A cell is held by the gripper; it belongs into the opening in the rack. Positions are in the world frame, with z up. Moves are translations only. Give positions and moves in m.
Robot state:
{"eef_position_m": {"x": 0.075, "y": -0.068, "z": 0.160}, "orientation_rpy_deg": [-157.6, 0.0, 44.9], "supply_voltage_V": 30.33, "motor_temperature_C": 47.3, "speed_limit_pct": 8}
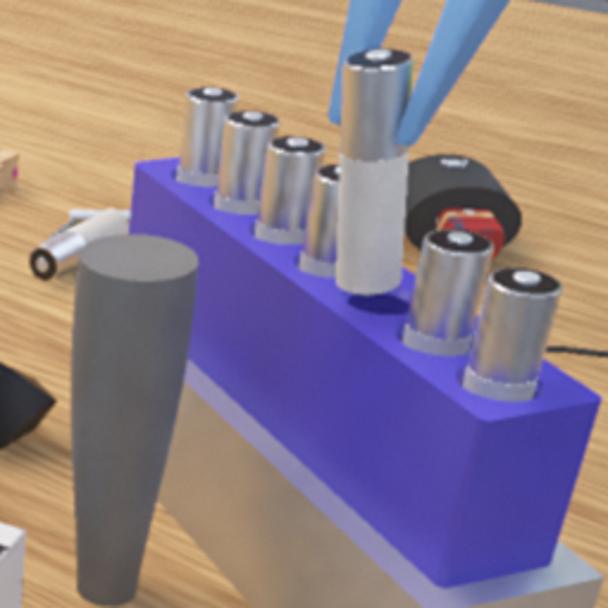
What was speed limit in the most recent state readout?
8%
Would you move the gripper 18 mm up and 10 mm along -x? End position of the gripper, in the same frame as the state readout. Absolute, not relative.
{"x": 0.065, "y": -0.068, "z": 0.178}
